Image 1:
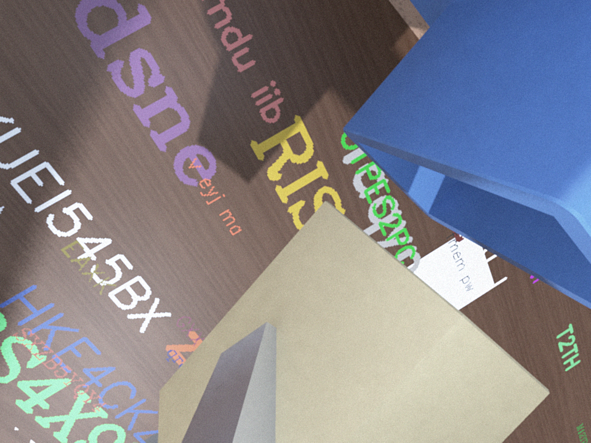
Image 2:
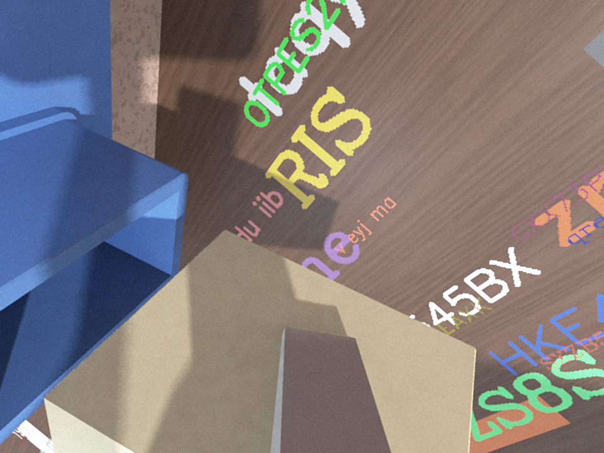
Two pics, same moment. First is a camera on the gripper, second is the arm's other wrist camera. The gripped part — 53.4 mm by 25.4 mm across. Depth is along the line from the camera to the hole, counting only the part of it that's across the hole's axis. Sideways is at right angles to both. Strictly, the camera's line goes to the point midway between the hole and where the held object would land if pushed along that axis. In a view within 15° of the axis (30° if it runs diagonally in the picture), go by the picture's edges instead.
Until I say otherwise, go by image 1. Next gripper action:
It's lined up and straight, so slide it straight in.
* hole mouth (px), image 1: [466, 214]
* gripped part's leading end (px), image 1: [413, 274]
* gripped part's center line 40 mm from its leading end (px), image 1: [284, 416]
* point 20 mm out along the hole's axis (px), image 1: [398, 288]
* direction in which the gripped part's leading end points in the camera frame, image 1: [0.65, -0.75, -0.08]
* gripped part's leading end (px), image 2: [153, 332]
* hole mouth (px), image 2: [95, 299]
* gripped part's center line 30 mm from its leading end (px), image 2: [274, 398]
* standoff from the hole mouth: 0.0159 m
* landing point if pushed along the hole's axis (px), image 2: [94, 300]
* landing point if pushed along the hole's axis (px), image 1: [467, 214]
